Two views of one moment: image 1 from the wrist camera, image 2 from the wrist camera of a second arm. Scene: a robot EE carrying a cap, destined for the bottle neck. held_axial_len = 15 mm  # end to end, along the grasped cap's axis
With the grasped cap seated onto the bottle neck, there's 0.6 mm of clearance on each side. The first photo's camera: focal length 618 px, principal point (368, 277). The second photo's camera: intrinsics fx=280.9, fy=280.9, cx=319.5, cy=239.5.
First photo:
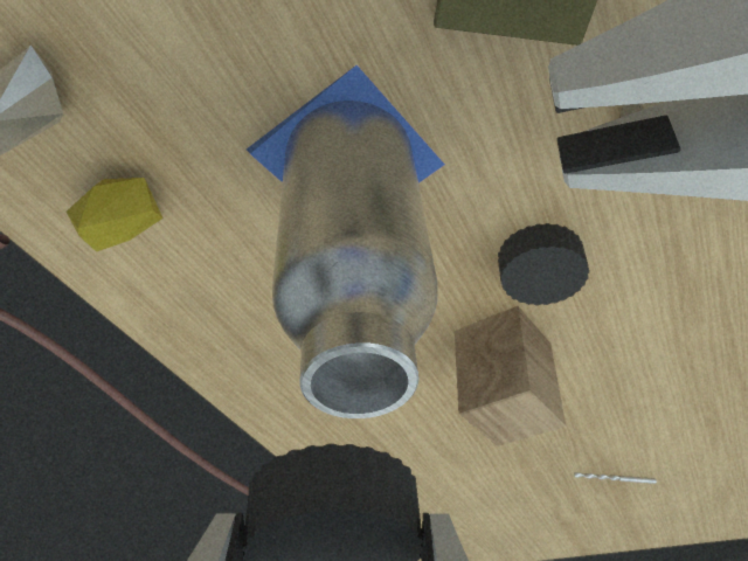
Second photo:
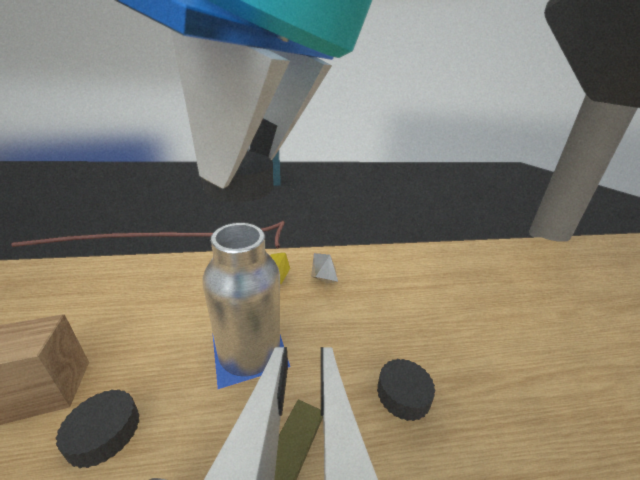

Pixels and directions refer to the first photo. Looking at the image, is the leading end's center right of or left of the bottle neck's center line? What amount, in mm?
7.1 mm left

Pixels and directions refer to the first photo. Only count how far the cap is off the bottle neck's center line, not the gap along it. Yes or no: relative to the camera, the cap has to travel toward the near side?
Yes
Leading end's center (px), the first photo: (333, 490)
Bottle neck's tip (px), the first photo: (359, 384)
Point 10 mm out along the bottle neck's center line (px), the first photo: (361, 416)
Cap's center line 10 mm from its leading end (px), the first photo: (333, 533)
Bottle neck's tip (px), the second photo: (238, 236)
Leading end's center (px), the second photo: (239, 186)
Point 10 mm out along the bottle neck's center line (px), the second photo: (236, 222)
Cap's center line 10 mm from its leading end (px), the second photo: (237, 169)
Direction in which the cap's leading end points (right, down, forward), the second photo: [-0.08, 0.82, 0.57]
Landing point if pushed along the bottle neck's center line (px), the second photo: (243, 230)
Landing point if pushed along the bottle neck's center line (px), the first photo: (332, 387)

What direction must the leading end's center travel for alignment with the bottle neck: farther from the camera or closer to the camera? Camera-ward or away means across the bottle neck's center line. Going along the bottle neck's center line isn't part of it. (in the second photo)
Closer

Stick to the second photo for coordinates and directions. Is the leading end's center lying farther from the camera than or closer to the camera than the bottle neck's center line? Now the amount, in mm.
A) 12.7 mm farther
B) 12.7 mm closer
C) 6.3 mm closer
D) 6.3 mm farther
D
